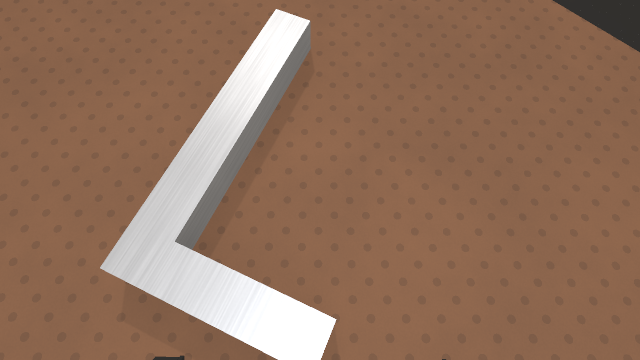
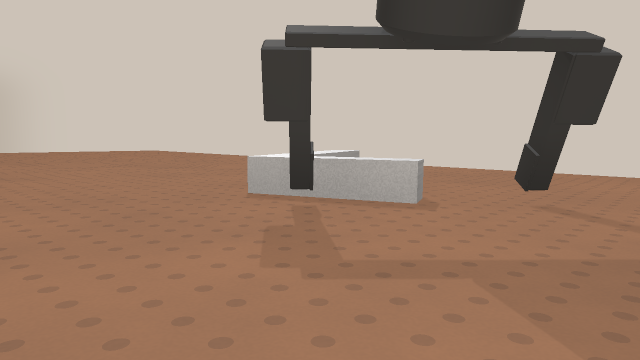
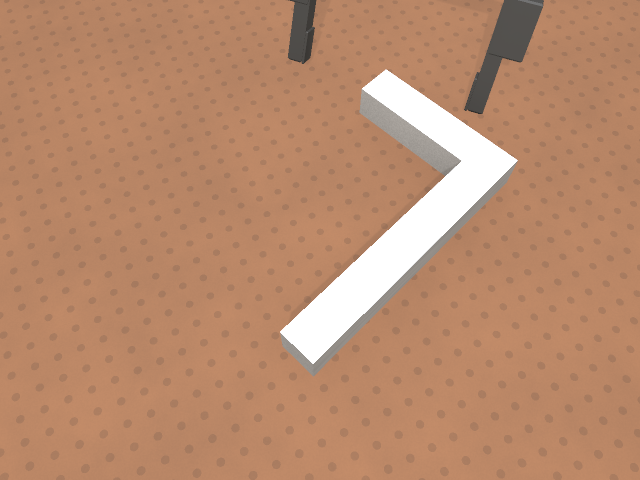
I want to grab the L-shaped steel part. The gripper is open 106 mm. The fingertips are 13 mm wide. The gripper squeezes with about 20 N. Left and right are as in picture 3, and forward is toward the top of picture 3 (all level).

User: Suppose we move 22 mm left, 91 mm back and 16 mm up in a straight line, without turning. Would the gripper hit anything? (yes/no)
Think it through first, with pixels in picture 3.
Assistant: Path of the gripper's tip: [384, 83] to [354, 189]
Height above the table: 10 mm to 26 mm
After 19 mm, a finger hits the L-shaped steel part at [461, 130].
Answer: yes
